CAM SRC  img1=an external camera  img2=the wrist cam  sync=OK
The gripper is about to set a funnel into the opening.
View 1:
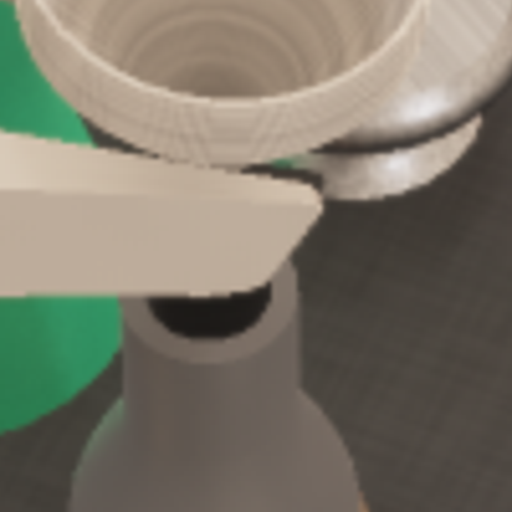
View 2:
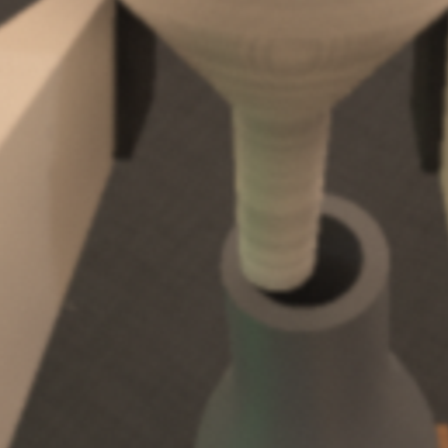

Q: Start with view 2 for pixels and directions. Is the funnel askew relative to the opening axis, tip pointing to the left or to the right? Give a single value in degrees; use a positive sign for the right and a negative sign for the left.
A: -4

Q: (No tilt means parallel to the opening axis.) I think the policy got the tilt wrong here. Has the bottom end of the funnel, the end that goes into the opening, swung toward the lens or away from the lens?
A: toward

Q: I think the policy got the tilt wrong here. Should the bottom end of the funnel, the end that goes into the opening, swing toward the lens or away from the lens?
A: away
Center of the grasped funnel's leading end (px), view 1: x=198, y=264
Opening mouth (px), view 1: x=208, y=289
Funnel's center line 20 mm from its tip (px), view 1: x=207, y=164
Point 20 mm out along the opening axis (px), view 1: x=205, y=180
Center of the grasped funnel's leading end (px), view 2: x=277, y=260
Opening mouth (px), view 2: x=305, y=258
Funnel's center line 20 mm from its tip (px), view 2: x=280, y=136
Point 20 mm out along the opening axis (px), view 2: x=297, y=142
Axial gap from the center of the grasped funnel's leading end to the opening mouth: 0.5 mm
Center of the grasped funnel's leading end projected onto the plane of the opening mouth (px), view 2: x=277, y=262
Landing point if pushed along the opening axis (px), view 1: x=198, y=267

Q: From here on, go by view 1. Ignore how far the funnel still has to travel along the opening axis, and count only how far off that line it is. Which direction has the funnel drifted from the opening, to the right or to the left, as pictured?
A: It has drifted to the left.

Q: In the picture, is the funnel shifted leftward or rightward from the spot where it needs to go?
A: It's shifted leftward.
